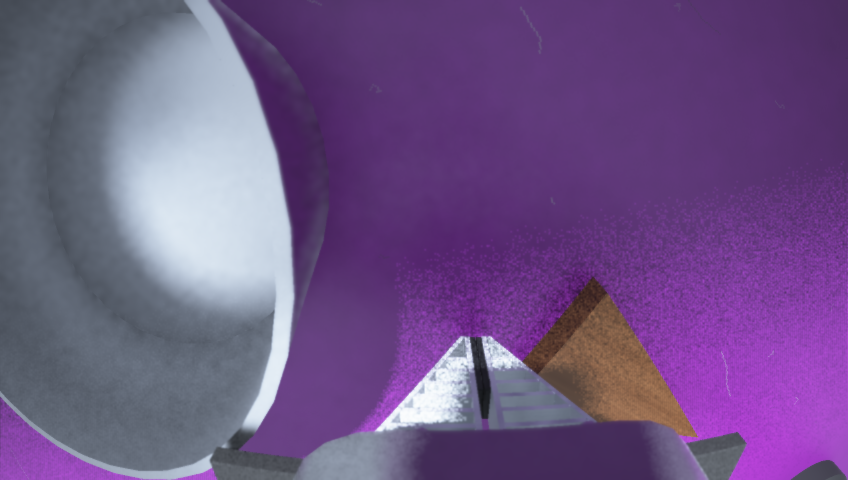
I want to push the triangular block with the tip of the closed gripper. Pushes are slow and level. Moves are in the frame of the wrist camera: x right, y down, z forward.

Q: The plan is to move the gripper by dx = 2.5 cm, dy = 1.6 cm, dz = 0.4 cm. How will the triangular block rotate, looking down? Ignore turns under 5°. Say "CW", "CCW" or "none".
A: CCW

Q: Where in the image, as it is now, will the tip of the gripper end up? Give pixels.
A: [539, 385]

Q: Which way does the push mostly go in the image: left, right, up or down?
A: right

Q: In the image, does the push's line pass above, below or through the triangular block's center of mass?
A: Below it

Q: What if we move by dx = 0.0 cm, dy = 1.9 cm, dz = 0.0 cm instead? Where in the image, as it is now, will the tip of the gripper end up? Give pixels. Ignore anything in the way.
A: [473, 401]

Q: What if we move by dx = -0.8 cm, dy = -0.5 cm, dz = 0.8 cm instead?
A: [449, 332]
